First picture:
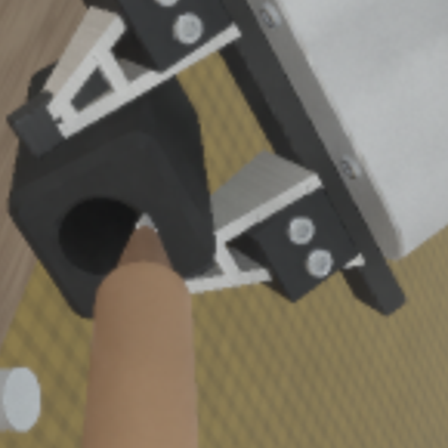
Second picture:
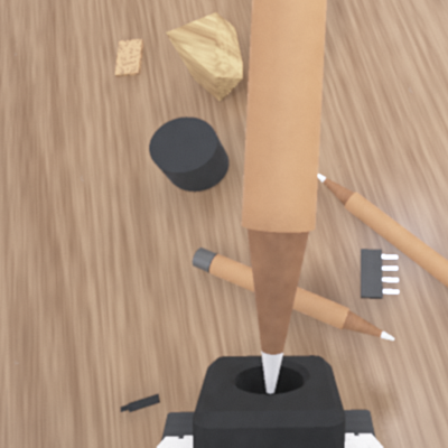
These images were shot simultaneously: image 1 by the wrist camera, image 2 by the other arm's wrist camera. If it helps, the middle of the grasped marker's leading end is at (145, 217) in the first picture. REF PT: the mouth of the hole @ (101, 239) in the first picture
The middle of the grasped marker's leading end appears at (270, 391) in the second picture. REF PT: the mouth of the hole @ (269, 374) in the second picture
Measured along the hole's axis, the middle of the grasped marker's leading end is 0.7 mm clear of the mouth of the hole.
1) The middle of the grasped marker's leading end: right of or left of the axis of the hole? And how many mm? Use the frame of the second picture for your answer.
Right, 0.3 mm

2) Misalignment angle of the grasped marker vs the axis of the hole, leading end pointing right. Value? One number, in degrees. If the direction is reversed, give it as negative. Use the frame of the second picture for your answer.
-2

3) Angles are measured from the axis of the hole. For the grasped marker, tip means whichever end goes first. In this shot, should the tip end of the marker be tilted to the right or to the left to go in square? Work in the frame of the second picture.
It should be tilted to the right.

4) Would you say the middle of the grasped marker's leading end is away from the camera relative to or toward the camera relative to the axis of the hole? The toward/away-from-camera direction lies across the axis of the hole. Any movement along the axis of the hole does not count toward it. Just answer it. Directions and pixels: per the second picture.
Toward

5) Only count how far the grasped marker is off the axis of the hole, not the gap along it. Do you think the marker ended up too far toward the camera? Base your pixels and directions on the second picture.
Yes
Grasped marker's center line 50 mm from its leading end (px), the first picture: (142, 358)
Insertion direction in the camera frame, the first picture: [-0.04, -0.41, 0.91]
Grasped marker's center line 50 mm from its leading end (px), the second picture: (282, 145)
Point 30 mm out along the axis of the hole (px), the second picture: (270, 239)
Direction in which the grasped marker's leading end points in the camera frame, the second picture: [-0.05, 1.00, 0.01]
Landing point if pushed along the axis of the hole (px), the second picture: (270, 394)
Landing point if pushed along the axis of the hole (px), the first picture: (145, 216)

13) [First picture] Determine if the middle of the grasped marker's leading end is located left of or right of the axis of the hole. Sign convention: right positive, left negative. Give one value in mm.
+7.8

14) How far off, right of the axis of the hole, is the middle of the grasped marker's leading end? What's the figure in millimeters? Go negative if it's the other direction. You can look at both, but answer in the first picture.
+7.8
